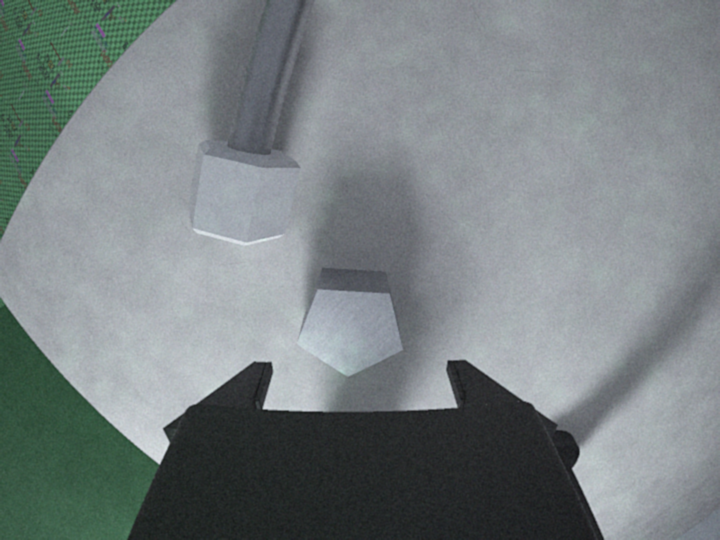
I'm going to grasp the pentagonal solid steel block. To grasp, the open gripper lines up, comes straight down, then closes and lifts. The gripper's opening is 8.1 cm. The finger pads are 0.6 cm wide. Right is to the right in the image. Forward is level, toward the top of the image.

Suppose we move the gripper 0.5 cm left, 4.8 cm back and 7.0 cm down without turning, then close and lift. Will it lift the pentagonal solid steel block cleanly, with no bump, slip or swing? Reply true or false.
false

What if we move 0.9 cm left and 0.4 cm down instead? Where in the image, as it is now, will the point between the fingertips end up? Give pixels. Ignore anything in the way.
(340, 362)

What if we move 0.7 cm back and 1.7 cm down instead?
(359, 357)

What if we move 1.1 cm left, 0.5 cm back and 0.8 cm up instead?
(335, 387)

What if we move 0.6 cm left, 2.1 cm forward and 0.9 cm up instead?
(343, 341)

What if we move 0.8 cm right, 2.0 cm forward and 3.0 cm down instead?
(374, 297)

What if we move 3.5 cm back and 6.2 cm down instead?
(359, 349)
